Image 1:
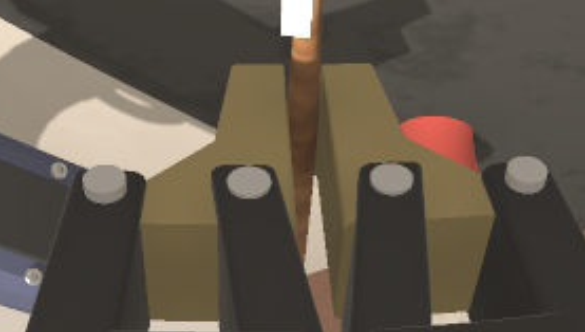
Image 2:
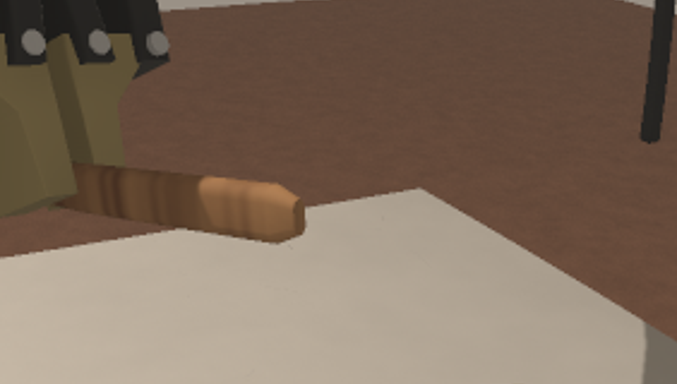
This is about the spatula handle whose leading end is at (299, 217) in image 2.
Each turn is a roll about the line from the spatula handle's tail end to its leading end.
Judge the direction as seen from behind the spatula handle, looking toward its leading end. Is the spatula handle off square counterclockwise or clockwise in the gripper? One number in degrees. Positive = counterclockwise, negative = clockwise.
-10

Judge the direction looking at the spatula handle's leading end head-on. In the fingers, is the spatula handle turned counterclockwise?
yes

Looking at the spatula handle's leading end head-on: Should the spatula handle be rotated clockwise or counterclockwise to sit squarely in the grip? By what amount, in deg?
clockwise, 10°

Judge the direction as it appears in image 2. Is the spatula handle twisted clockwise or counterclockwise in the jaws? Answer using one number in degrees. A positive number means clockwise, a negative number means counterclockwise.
-10
